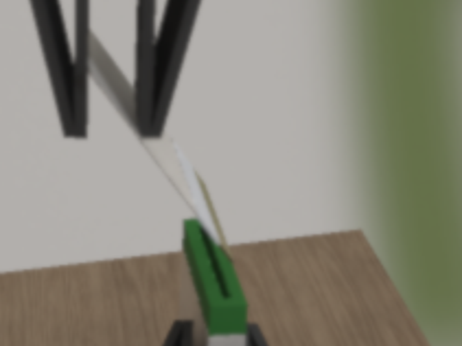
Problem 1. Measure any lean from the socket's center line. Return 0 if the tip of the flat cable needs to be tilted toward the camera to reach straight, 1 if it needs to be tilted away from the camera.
0
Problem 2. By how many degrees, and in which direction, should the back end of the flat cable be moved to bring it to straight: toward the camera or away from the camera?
15°, away from the camera
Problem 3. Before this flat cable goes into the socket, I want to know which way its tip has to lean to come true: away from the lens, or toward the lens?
Toward the lens
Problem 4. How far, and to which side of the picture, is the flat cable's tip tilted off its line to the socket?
31° to the right
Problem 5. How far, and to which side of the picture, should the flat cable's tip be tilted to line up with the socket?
31° to the left
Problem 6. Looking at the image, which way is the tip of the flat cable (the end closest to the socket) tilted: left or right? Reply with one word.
right
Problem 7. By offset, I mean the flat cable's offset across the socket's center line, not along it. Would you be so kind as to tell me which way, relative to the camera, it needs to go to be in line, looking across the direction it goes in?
Away from the camera
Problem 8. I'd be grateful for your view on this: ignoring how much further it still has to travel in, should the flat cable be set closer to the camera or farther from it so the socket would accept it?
farther
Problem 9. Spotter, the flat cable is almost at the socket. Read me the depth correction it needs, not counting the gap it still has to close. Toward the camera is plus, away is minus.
-2 mm
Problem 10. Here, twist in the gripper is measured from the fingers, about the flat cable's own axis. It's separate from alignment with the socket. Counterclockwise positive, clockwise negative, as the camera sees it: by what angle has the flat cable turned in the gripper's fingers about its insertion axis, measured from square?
8°
